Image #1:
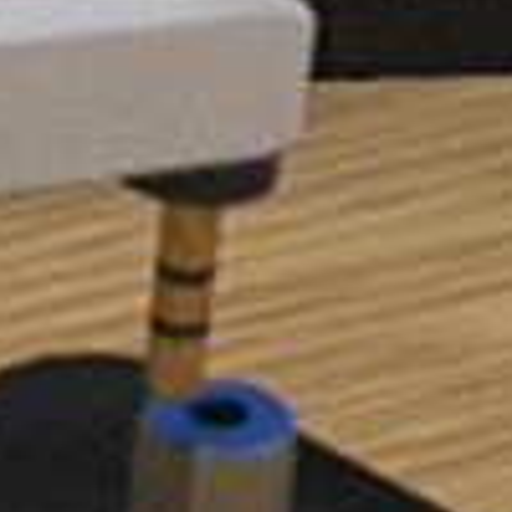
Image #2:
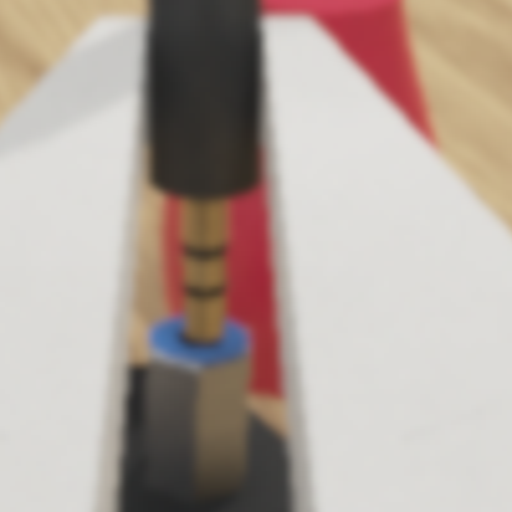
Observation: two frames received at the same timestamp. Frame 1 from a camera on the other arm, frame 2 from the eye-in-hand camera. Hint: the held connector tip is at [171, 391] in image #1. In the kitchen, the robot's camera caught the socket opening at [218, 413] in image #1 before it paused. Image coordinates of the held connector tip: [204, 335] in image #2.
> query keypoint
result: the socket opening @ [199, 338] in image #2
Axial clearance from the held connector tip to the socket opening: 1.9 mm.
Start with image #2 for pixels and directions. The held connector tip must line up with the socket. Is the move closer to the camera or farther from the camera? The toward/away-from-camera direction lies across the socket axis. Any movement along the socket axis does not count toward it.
farther

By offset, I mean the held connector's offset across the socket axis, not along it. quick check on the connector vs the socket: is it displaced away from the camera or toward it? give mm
toward the camera, 3.1 mm

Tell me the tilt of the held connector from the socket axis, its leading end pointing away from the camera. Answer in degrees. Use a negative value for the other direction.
-2

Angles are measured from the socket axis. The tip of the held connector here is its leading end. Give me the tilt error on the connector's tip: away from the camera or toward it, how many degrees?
Toward the camera, 2°
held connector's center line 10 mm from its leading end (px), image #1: [188, 237]
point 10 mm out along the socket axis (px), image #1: [232, 263]
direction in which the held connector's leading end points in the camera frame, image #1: [0.00, 0.86, 0.51]
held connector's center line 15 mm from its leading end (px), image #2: [204, 167]
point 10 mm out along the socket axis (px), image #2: [203, 232]
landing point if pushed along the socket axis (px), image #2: [203, 356]
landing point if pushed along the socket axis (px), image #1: [168, 420]

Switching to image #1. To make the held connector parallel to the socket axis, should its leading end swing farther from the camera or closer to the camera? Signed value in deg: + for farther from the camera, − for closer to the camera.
+3
